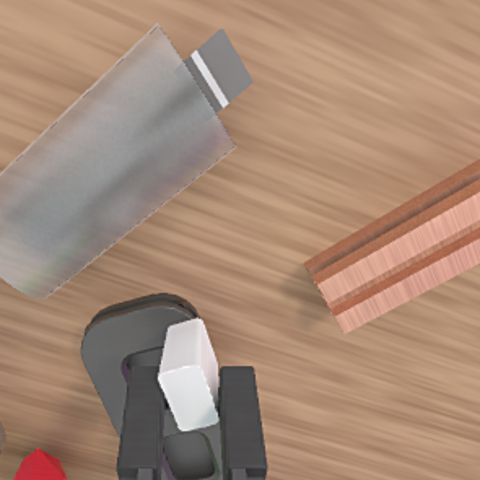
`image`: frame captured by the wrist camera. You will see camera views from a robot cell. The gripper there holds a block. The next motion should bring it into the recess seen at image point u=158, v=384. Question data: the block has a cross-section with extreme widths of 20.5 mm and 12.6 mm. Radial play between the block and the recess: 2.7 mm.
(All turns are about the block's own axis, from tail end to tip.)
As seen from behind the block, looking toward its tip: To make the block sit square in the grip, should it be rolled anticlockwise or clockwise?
clockwise
